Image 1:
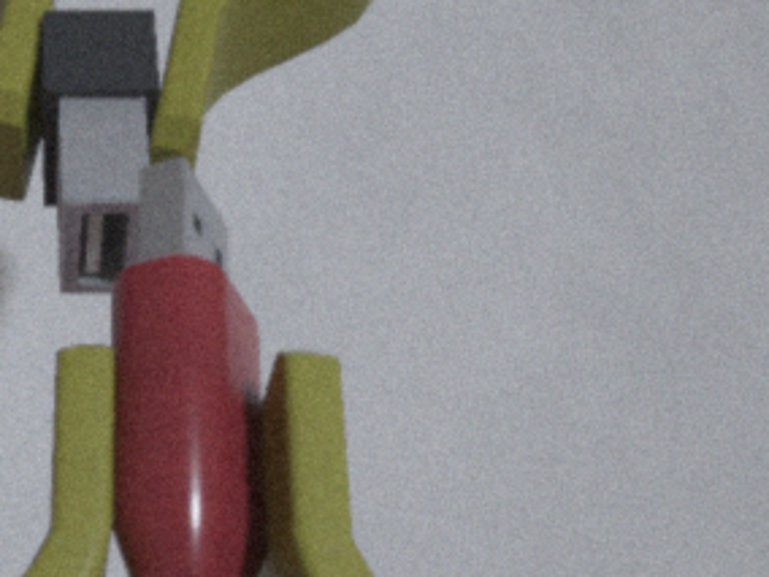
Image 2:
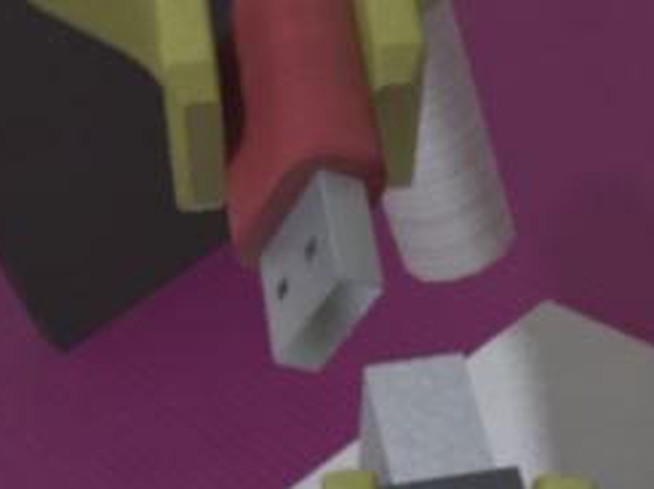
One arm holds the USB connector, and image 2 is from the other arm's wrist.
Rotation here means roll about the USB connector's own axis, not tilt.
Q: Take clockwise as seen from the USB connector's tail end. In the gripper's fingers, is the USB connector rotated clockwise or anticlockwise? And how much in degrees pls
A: 27 degrees anticlockwise
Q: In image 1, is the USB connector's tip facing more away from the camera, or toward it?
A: Away
